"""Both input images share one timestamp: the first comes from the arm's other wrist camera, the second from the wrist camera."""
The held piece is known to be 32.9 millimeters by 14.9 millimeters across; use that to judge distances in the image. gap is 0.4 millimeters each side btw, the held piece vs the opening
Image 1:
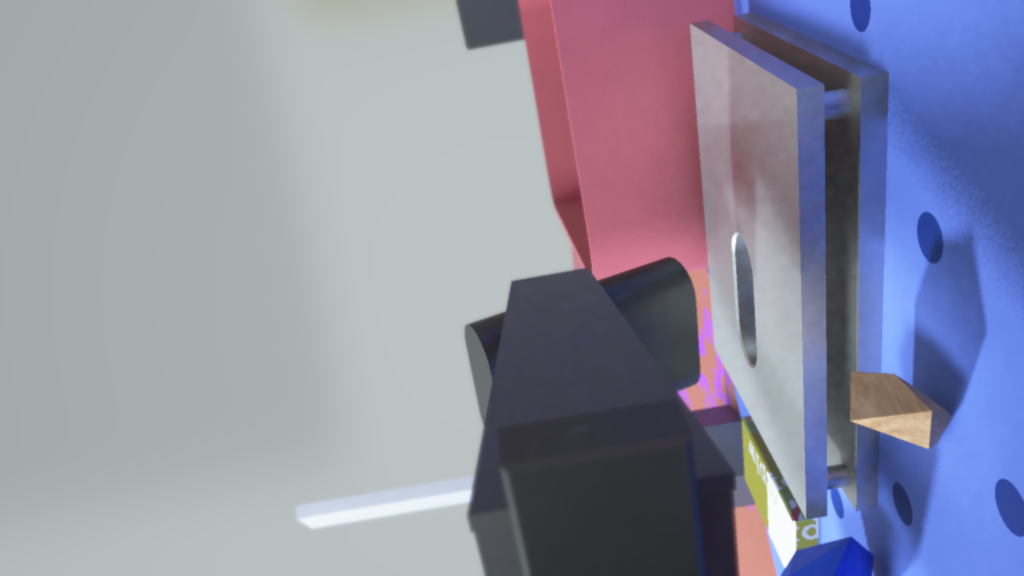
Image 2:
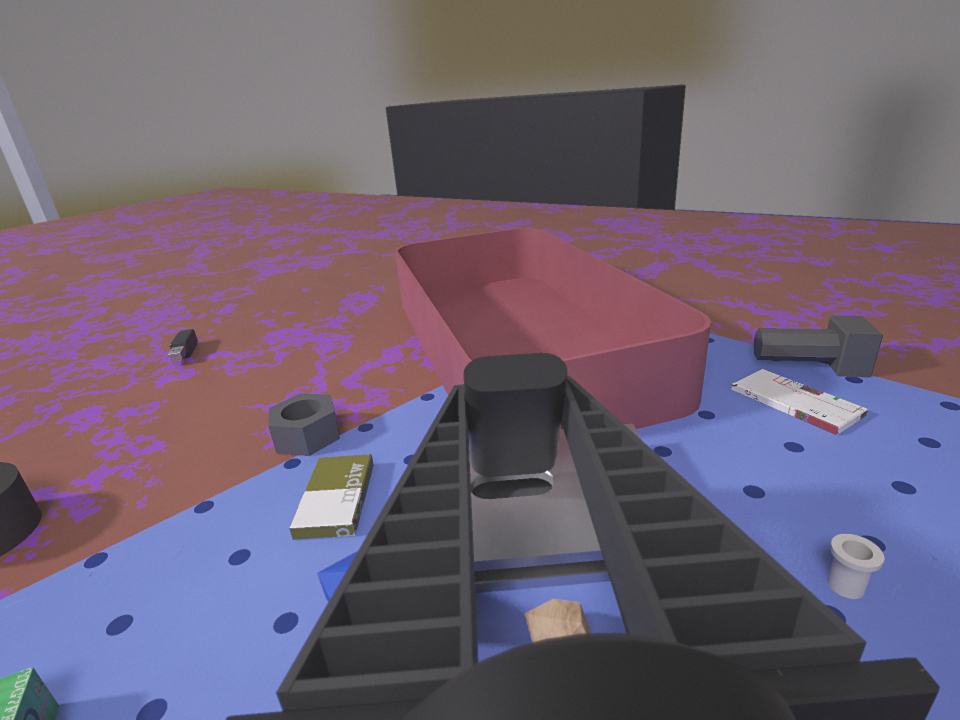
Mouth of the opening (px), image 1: (744, 301)
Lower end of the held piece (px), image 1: (679, 322)
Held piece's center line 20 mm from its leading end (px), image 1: (604, 349)
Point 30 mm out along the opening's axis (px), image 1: (619, 323)
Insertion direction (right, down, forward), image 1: [0.98, -0.17, -0.03]
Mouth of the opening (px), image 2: (511, 483)
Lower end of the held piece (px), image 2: (513, 458)
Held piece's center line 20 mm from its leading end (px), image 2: (514, 426)
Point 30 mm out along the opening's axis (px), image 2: (508, 420)
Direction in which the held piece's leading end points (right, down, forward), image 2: [0.03, 0.68, 0.73]
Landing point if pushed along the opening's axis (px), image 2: (515, 492)
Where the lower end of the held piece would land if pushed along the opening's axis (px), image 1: (751, 309)

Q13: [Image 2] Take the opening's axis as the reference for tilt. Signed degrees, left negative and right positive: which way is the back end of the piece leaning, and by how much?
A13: +2.3°

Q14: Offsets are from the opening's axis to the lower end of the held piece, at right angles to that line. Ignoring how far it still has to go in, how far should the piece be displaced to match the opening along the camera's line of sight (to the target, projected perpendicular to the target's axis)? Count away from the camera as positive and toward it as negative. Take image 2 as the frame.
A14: +5.7 mm

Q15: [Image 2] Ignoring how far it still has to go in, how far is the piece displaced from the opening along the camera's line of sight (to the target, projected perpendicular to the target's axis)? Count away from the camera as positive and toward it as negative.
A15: -5.7 mm

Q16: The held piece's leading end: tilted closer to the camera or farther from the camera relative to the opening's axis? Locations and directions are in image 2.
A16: Farther

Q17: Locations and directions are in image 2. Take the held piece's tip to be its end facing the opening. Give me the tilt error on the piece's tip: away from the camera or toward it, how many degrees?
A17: Away from the camera, 20.3°

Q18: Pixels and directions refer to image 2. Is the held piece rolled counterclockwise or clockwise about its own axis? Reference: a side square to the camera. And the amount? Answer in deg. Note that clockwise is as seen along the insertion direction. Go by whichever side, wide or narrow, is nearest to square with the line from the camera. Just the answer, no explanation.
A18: 7.0° counterclockwise
